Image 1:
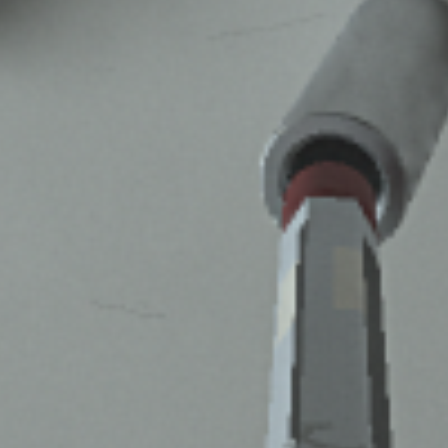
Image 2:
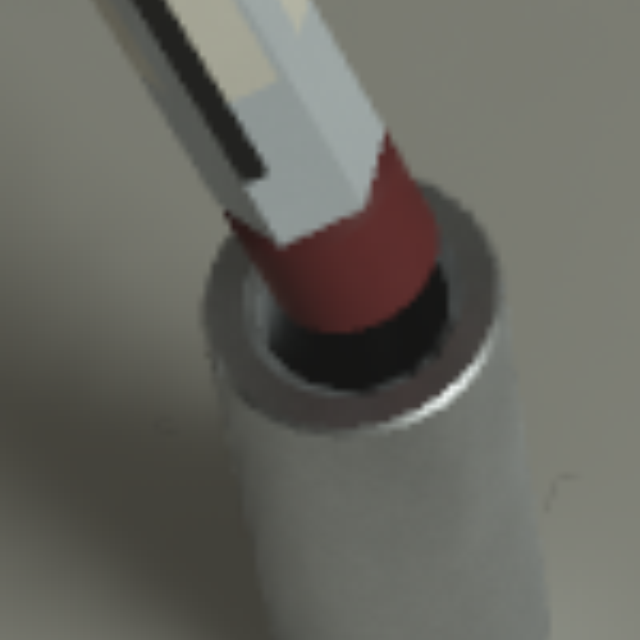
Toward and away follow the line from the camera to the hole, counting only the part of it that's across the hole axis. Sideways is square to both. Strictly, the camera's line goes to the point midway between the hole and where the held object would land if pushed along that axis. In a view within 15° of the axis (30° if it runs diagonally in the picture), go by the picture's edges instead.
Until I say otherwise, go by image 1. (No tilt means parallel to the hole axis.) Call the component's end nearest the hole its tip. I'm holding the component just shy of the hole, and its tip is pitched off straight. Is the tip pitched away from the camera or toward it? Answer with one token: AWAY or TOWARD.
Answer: AWAY
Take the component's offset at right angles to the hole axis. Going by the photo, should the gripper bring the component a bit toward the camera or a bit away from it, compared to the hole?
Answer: A bit toward the camera, 0.9 mm.
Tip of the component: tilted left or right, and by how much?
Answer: Left by 9.3°
